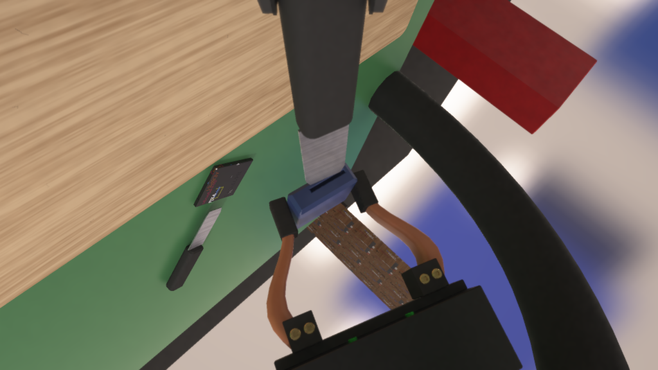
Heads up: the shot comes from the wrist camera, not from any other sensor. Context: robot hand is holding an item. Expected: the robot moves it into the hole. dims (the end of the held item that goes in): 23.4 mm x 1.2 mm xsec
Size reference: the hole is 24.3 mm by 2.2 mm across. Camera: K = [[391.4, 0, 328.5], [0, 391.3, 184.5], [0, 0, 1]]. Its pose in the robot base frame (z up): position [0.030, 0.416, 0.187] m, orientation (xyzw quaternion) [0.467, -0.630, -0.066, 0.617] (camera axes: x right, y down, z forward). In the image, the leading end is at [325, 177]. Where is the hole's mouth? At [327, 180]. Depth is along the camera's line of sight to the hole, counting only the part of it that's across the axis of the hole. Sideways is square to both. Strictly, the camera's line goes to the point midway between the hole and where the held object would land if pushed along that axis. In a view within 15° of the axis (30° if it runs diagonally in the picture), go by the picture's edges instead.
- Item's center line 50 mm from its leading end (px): [324, 138]
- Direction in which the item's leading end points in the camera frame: [0.00, 0.34, 0.94]
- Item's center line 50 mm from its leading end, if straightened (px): [339, 141]
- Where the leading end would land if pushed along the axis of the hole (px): [323, 182]
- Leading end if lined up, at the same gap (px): [329, 175]
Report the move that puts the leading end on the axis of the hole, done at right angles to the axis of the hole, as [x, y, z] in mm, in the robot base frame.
[0.5, -3.0, 0.8]
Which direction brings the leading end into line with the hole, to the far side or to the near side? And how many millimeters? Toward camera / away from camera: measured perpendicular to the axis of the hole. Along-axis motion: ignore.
Far side, 2.4 mm
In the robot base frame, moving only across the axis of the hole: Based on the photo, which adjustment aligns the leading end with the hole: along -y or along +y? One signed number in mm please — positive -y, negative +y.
3.0
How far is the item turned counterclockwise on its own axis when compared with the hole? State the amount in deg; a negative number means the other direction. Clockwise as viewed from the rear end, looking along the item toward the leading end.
-8
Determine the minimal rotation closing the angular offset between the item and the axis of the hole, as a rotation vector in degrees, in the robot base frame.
[2, -6, -5]
